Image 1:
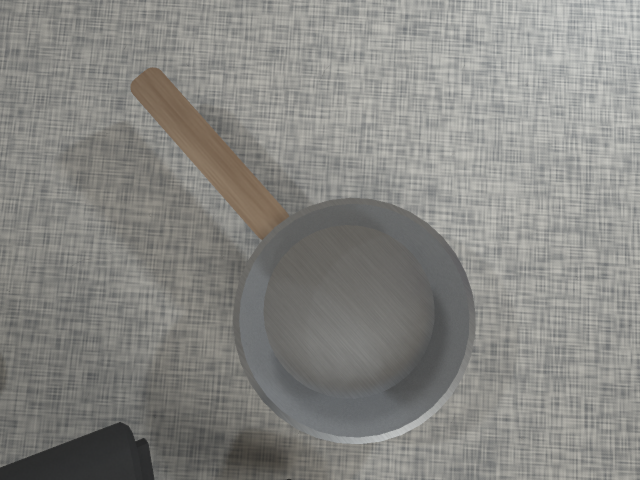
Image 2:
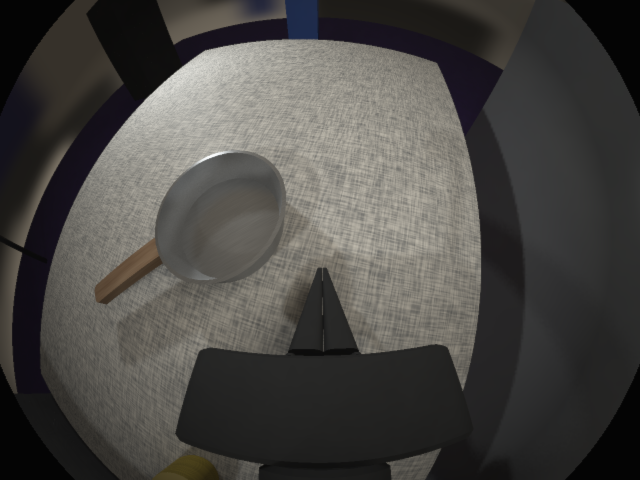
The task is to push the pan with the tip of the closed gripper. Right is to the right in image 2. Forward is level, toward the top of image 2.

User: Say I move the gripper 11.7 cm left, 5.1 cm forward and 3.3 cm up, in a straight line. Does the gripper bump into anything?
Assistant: Yes.

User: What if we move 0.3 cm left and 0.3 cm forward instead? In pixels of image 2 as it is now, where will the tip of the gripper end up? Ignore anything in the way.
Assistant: (318, 270)

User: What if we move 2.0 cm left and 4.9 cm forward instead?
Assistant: (299, 219)
